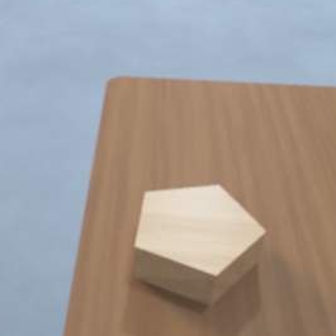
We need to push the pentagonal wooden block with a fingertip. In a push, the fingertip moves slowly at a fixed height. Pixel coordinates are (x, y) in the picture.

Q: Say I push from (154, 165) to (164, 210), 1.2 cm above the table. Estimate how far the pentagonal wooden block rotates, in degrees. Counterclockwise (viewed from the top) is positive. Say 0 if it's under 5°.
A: 10

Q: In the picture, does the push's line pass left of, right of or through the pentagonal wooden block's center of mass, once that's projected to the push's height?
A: Left of it

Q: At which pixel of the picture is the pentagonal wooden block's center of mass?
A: (194, 239)

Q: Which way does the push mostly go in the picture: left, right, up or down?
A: down
